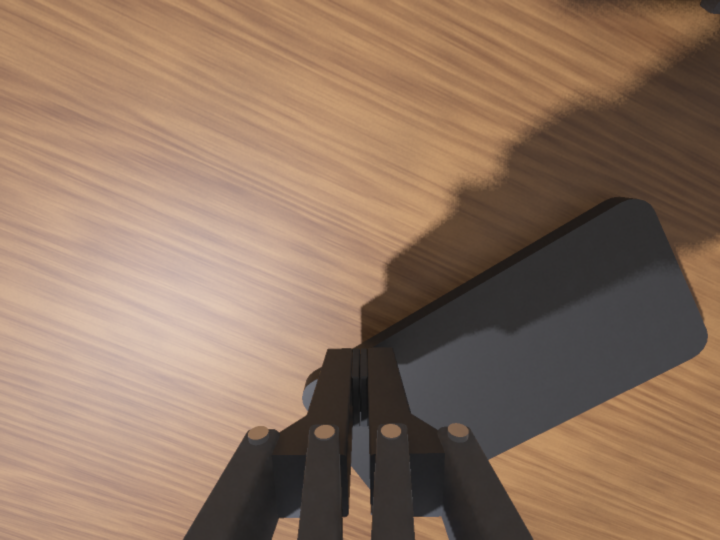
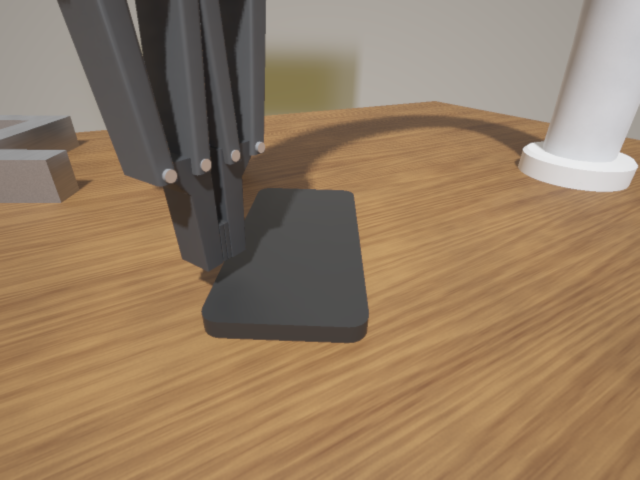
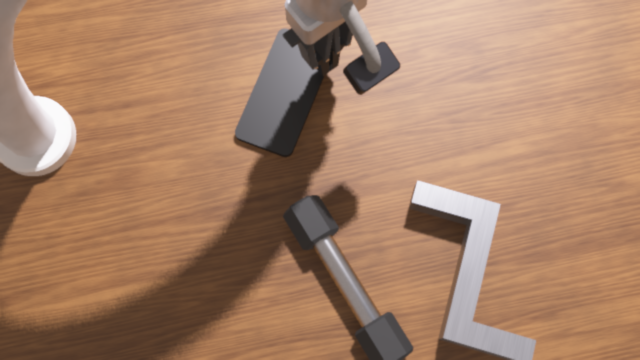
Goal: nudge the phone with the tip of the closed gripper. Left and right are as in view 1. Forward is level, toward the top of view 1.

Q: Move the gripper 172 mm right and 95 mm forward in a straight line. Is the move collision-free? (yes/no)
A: yes
